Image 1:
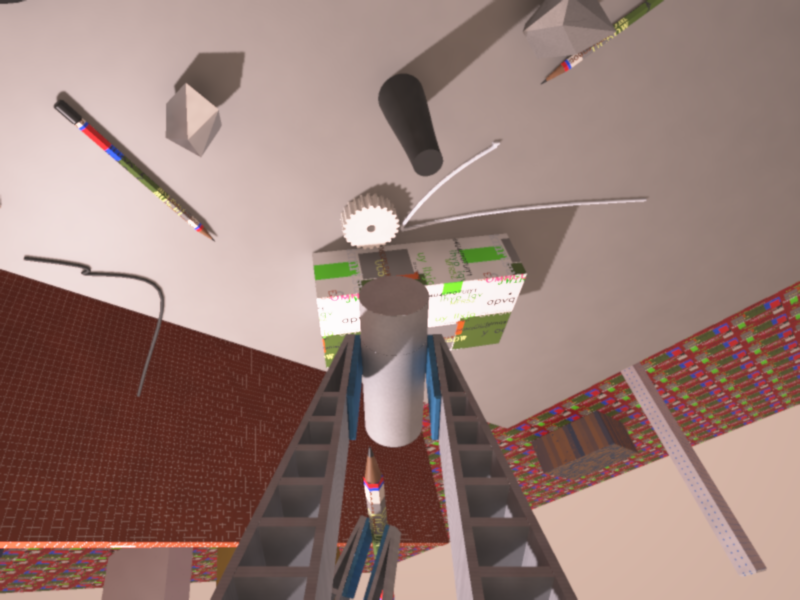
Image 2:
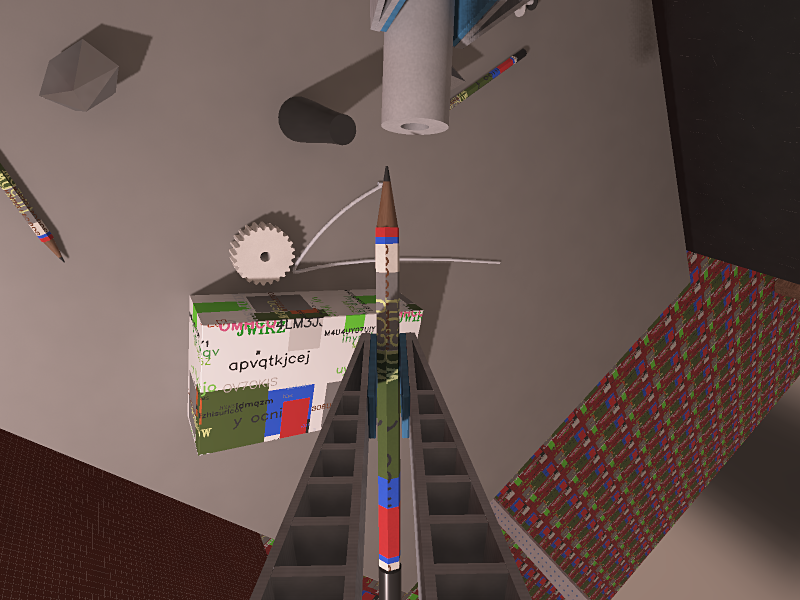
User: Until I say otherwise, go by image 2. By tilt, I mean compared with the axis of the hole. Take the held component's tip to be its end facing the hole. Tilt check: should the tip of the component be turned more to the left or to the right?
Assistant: right
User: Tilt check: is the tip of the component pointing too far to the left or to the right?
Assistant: left
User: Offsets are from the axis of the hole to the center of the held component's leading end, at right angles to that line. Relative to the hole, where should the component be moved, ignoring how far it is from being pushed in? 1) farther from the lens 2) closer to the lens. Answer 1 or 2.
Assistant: 1
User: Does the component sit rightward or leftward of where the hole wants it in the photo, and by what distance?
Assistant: Leftward, 8.0 mm
